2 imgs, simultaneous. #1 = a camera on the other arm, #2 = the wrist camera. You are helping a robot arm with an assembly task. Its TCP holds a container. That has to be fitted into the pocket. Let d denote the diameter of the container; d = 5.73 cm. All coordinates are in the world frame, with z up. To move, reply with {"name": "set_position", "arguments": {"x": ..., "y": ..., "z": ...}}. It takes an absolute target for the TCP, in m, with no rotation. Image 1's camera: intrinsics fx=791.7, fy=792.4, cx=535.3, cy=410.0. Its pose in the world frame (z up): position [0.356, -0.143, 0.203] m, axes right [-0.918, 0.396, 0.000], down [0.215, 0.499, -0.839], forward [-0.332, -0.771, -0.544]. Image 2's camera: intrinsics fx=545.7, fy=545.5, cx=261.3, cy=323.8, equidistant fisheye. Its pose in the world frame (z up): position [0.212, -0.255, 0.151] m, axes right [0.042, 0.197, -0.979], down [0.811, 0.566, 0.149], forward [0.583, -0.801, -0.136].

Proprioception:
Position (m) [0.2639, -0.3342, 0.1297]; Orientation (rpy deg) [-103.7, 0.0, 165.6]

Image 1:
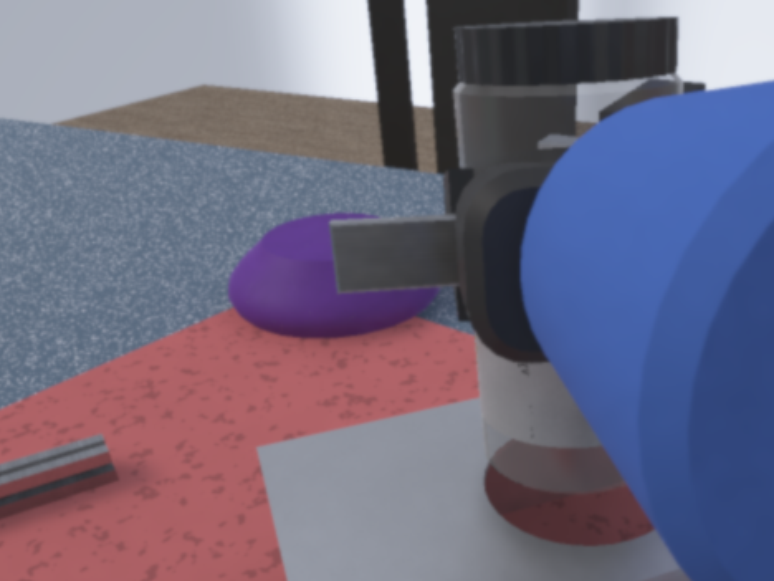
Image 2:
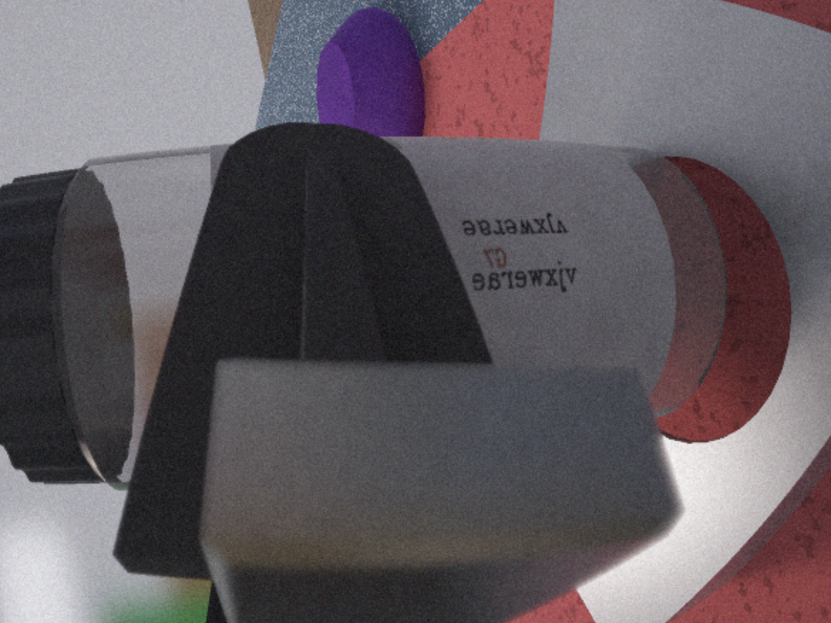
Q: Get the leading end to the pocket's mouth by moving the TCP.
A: {"name": "set_position", "arguments": {"x": 0.2650, "y": -0.3270, "z": 0.1233}}
